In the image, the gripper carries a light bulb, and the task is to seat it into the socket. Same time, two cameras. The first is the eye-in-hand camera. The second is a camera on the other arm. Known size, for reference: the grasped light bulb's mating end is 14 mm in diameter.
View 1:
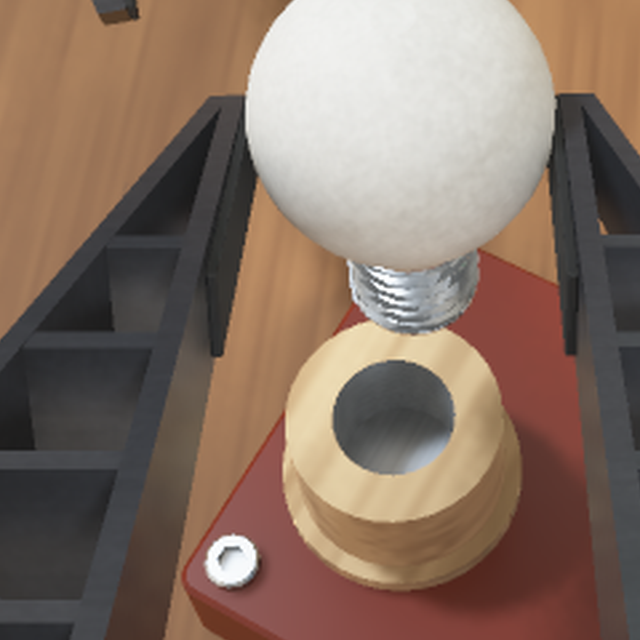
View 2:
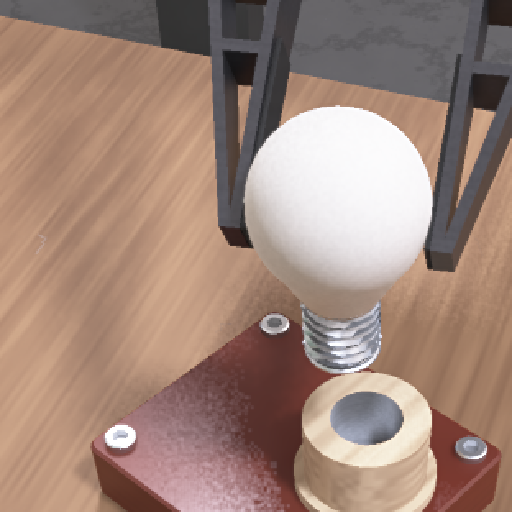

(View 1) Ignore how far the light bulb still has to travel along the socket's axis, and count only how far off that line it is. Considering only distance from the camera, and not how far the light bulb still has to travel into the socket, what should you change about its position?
Move it closer to the camera
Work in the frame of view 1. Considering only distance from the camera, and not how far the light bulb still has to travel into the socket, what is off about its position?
It is too far from the camera
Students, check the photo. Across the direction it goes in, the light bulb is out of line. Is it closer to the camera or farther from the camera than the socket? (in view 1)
Farther
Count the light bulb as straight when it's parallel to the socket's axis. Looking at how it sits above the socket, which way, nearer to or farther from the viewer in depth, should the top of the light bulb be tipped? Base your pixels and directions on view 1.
Toward the viewer
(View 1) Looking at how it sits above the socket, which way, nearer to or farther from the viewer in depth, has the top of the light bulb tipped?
Away from the viewer
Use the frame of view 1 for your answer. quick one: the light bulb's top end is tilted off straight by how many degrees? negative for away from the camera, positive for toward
-2.8°
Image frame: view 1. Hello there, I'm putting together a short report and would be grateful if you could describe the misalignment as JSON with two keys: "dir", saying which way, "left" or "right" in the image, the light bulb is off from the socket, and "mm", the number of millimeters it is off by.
{"dir": "right", "mm": 4.5}
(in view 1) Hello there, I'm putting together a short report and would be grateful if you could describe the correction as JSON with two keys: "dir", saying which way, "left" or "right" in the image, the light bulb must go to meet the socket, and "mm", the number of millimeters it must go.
{"dir": "left", "mm": 4.5}
